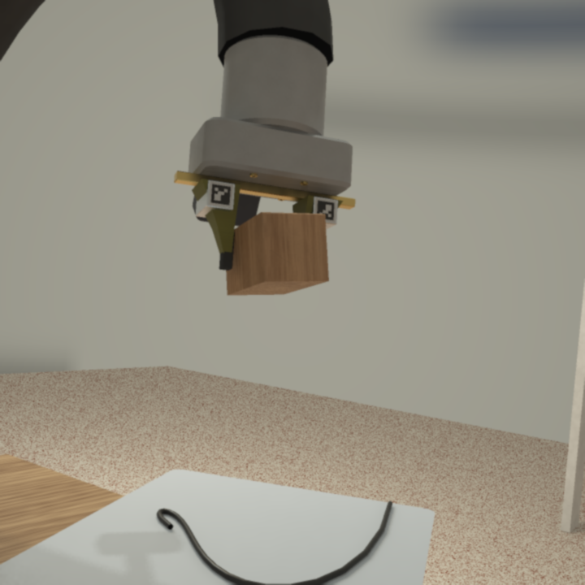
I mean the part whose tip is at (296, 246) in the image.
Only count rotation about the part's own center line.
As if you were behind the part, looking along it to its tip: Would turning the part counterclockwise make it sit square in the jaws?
Yes
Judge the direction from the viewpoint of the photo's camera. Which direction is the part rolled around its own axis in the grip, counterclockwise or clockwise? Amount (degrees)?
7° counterclockwise
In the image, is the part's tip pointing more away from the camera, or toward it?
Toward
